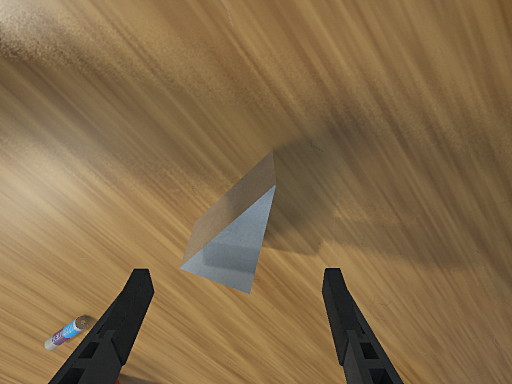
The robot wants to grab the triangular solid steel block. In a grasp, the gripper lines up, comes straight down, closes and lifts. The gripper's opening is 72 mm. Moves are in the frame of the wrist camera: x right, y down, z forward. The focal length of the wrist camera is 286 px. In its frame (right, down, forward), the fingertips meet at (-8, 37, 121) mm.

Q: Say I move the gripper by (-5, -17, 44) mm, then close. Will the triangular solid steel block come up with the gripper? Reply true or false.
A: true

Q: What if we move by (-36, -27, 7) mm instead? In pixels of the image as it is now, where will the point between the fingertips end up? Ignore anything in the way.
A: (157, 215)

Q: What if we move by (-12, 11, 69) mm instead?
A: (225, 264)
